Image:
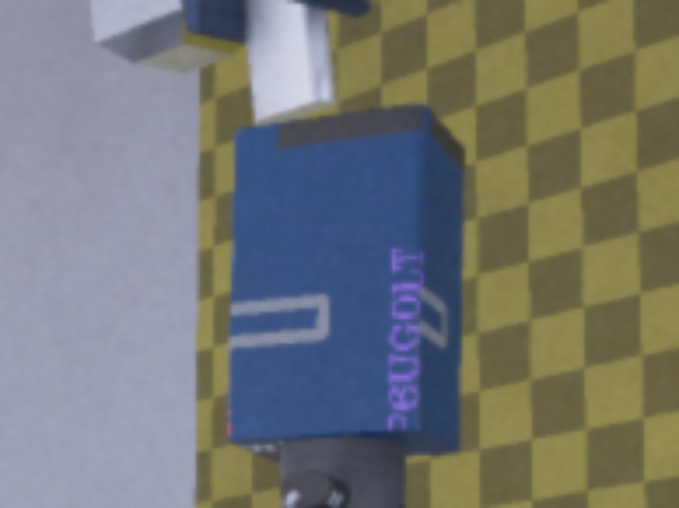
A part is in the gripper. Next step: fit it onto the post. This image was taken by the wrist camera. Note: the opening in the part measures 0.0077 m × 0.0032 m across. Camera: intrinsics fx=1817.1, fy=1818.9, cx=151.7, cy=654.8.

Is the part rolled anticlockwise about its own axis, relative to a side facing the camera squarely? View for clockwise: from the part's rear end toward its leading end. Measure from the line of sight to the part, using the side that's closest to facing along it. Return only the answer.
Yes

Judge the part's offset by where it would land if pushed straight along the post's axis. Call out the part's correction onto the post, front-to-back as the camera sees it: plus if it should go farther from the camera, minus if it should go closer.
+5 mm

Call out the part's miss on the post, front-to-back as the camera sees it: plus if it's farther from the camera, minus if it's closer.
-5 mm

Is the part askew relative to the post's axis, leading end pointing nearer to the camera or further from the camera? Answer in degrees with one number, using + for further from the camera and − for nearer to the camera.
7

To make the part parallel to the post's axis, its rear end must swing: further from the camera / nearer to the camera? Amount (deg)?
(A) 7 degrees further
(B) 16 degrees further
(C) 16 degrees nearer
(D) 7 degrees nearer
A

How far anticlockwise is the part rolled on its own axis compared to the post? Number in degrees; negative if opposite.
-17

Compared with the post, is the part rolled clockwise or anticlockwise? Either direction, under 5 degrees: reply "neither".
Clockwise

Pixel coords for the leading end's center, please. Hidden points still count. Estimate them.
[350, 137]

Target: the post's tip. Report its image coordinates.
[296, 112]

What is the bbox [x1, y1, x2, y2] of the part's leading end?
[231, 99, 467, 170]

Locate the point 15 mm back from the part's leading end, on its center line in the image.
[346, 334]

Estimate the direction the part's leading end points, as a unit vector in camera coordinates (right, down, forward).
[0.03, -1.00, 0.06]

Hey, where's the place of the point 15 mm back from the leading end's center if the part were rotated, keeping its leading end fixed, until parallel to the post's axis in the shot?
[373, 337]

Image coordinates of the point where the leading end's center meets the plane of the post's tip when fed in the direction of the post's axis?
[345, 89]
